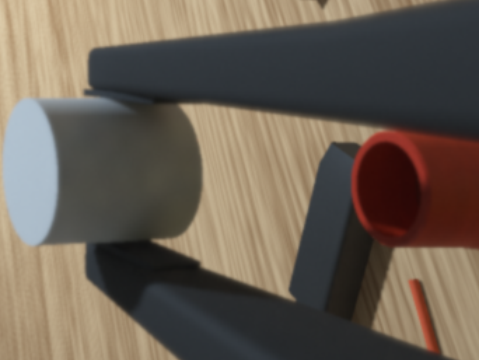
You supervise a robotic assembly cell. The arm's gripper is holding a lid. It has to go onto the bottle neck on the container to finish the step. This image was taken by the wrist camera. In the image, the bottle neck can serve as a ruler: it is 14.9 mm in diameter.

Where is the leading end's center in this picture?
(165, 167)
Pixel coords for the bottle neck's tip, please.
(387, 188)
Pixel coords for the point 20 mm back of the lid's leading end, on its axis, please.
(34, 170)
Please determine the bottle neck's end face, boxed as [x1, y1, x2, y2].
[350, 130, 428, 248]
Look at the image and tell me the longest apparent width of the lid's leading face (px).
141 px
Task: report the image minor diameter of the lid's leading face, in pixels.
72 px
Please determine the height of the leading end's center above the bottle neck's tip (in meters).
0.0225 m
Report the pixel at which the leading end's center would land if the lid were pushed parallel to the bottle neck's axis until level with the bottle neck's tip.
(307, 169)
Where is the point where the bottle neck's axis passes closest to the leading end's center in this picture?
(225, 187)
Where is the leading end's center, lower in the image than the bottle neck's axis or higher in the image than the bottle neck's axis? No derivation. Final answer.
higher
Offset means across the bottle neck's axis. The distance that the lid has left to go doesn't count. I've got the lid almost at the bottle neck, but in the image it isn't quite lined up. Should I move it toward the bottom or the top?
bottom
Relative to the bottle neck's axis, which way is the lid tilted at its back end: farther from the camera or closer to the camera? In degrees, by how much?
closer, 5 deg
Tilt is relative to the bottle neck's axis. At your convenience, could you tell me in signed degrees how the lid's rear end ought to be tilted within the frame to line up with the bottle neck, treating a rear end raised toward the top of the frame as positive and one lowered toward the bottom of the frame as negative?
+2°
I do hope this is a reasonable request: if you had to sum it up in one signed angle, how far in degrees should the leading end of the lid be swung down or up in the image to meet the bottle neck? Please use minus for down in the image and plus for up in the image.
-2°
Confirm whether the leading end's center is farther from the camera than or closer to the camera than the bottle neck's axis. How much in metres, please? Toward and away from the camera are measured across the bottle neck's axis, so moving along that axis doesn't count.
farther, 0.0170 m
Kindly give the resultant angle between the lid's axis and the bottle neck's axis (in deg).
6 deg
